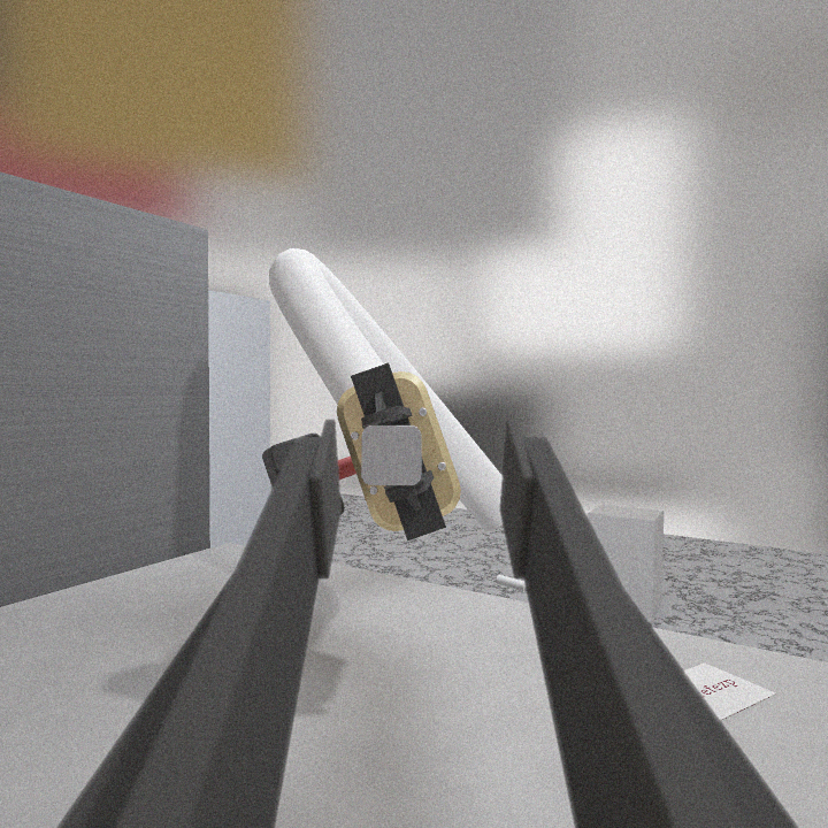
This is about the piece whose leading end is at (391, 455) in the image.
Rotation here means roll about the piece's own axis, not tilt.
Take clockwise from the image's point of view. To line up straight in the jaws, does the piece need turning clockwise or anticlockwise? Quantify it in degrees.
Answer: Anticlockwise, 20 degrees
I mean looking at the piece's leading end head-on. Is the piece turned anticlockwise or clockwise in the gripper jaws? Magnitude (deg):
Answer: Clockwise, 20 degrees
